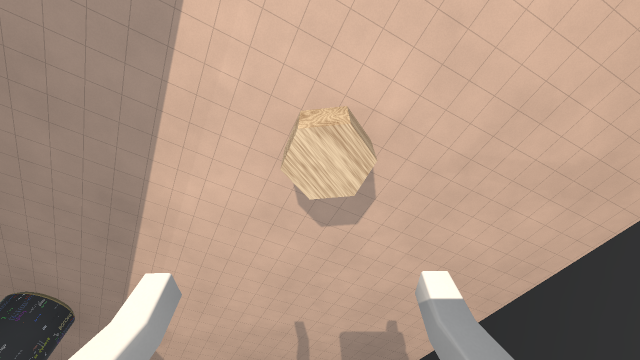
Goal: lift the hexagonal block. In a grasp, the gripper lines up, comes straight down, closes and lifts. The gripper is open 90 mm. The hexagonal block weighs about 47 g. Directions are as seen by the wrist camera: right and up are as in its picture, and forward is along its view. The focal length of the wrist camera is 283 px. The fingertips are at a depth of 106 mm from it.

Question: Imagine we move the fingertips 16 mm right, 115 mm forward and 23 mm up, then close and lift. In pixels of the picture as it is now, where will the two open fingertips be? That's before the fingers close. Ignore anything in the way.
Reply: [271, 200] and [386, 199]

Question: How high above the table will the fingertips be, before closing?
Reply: 17 mm

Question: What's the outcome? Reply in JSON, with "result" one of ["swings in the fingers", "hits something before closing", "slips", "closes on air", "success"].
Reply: {"result": "closes on air"}
